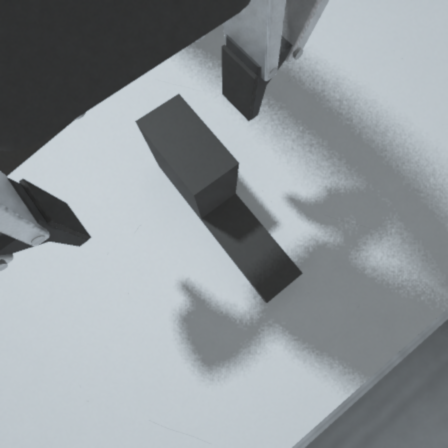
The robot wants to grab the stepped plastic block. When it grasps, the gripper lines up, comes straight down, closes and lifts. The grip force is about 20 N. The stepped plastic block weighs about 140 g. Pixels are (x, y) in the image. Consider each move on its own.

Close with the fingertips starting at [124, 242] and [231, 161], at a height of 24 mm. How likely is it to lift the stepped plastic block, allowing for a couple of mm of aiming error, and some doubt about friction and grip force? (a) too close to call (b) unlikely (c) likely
c

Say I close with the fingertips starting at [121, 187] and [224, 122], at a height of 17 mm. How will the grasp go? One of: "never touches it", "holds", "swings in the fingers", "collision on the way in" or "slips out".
holds

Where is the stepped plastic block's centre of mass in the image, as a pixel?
[203, 181]

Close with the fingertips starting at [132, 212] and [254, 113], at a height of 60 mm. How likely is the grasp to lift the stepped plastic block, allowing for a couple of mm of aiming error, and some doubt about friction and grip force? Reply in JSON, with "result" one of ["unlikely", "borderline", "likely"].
{"result": "borderline"}

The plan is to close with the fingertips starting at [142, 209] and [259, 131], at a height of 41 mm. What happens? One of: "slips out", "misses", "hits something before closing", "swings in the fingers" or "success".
success

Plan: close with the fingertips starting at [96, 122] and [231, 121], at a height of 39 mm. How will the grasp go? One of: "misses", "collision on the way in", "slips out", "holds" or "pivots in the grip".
slips out

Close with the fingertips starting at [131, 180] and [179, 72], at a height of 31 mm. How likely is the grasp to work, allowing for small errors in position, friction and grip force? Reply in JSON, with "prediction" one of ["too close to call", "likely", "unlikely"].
{"prediction": "unlikely"}

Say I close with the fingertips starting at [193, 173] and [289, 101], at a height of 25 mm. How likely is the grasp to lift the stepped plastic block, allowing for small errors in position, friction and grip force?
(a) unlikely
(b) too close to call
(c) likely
a

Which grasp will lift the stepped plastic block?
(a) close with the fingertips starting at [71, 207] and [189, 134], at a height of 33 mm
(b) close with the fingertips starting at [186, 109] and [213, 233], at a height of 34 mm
(b)

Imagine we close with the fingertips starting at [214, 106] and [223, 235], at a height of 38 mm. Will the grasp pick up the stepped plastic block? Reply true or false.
false
